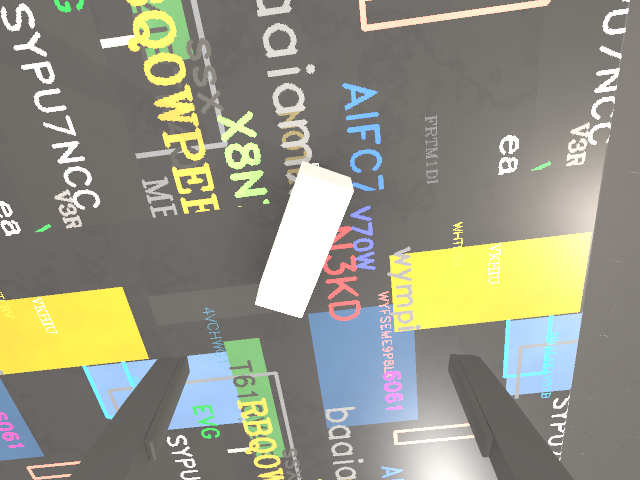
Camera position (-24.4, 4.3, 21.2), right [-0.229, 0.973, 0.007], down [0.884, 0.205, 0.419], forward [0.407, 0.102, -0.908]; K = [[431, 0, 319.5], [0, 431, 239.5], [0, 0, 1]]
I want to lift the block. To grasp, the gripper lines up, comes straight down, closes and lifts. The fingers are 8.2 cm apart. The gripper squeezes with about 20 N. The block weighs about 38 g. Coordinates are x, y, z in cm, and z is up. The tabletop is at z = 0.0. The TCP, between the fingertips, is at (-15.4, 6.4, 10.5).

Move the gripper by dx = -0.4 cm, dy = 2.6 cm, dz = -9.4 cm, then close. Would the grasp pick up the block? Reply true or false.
false

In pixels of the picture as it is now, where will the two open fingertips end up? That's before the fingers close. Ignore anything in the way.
(290, 243) and (448, 242)
